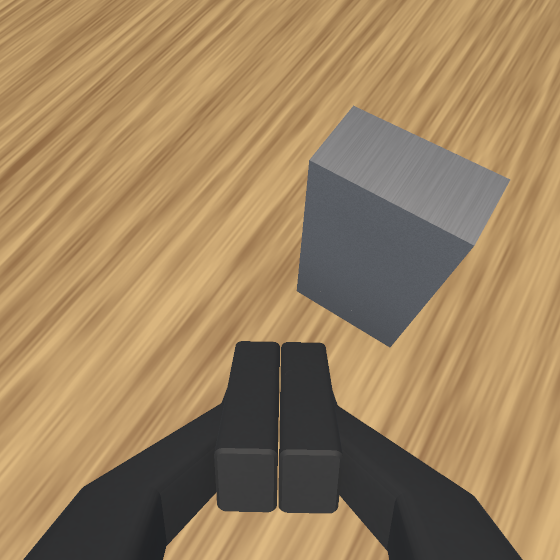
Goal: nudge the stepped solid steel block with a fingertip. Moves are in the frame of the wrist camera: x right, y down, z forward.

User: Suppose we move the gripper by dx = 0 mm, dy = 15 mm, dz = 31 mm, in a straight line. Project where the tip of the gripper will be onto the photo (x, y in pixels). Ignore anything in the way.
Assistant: (279, 396)

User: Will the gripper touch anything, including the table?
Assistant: No.

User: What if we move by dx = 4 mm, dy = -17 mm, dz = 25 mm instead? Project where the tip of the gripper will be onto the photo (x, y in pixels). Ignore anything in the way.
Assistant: (293, 283)

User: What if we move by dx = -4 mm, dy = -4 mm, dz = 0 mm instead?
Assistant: (259, 349)

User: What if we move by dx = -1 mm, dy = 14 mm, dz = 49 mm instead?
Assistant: (278, 379)

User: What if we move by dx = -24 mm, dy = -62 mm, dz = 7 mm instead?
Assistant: (169, 82)
